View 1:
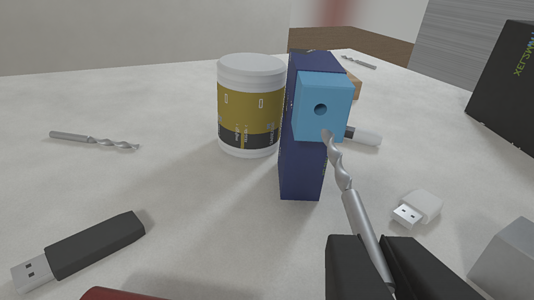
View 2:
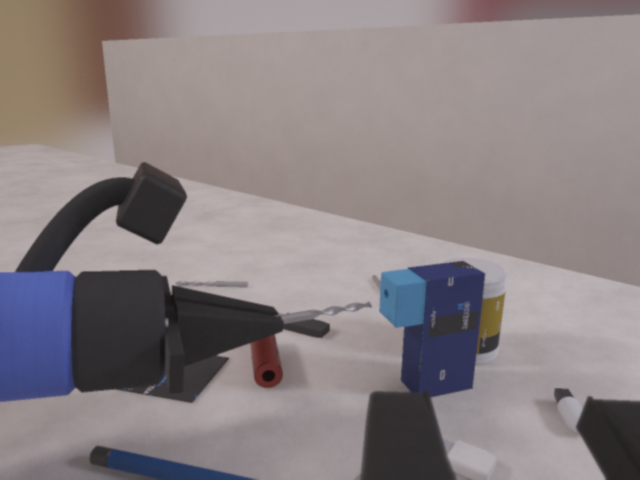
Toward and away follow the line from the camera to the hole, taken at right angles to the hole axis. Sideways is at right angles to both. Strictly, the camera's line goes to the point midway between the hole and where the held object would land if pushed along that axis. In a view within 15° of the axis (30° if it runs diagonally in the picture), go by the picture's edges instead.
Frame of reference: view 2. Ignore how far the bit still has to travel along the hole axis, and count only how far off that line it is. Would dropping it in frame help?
No
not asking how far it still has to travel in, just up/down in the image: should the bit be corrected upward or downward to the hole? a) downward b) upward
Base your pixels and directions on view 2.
b
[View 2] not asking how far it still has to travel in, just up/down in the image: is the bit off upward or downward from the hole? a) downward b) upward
a
